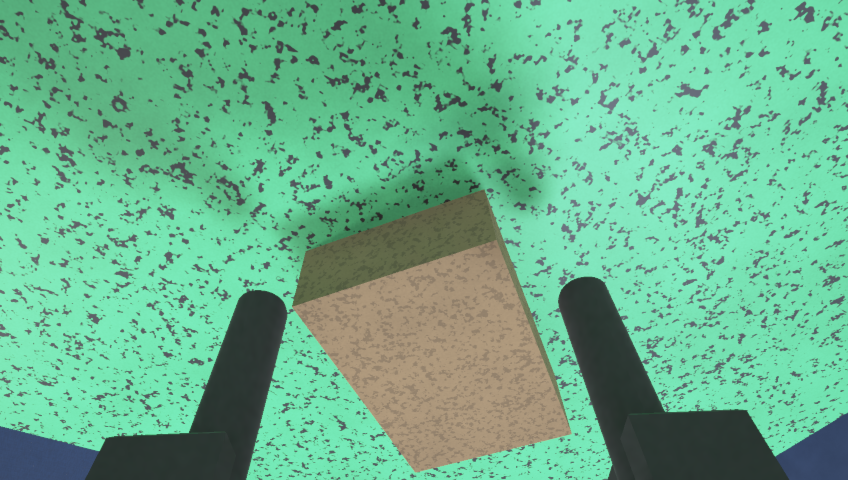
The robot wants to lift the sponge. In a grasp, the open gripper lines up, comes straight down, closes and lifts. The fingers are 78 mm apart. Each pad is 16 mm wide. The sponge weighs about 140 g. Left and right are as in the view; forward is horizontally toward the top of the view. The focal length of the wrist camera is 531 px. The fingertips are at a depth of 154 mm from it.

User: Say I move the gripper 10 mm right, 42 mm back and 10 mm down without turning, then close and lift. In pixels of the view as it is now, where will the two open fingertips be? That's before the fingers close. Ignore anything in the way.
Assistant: (339, 373) and (561, 364)

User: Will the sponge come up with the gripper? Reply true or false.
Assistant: false

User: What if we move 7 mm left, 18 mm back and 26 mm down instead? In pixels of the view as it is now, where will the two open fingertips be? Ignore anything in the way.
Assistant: (287, 293) and (512, 283)

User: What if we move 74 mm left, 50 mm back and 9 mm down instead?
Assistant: (103, 395) and (323, 386)

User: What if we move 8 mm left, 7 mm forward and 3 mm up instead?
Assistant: (253, 295) and (534, 284)

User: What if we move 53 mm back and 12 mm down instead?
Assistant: (315, 389) and (528, 380)

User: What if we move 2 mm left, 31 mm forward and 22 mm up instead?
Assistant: (241, 269) and (594, 255)
